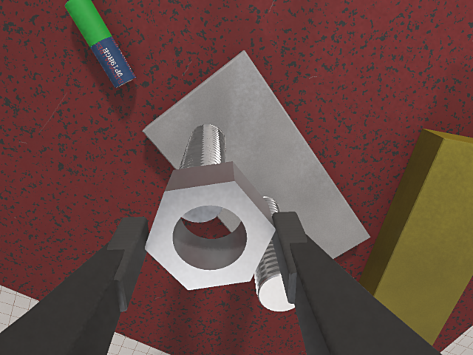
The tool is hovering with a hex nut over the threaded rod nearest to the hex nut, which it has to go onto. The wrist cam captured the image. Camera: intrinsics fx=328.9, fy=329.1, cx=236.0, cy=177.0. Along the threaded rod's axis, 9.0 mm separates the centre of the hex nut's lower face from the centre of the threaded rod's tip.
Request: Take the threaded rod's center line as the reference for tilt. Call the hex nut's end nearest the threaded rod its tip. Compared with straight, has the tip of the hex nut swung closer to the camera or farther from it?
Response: farther
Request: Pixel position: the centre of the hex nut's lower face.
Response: [211, 211]
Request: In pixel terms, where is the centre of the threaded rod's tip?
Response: [198, 199]
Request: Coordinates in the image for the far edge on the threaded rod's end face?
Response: [195, 221]
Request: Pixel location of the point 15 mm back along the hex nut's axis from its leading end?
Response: [210, 230]
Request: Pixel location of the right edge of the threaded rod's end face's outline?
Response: [224, 202]
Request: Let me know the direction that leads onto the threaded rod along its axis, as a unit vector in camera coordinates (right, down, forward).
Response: [-0.03, -0.39, 0.92]
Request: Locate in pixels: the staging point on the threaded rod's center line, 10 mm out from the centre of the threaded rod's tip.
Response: [196, 210]
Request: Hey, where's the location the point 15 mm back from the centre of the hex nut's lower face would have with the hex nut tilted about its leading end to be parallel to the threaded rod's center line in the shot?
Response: [210, 232]
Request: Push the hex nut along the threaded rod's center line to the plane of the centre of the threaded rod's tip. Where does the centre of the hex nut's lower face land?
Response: [212, 200]
